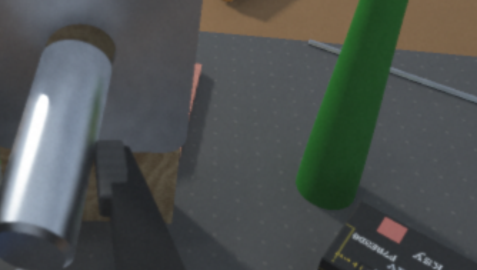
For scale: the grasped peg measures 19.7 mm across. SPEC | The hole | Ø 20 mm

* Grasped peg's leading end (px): [77, 61]
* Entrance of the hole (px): [80, 52]
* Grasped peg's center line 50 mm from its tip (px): [34, 225]
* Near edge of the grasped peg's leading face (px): [77, 40]
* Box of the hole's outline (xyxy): [45, 24, 116, 79]
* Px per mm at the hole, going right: 3.6
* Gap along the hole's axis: 0.0041 m
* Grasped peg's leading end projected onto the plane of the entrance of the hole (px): [77, 52]

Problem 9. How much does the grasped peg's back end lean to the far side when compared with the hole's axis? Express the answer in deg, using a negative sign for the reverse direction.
7

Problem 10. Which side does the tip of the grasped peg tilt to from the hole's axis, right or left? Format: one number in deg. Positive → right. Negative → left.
9

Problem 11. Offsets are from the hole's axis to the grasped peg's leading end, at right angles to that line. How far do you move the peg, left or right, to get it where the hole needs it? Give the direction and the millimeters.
0.8 mm right

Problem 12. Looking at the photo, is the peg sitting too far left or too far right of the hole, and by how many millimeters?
Too far left, 0.8 mm
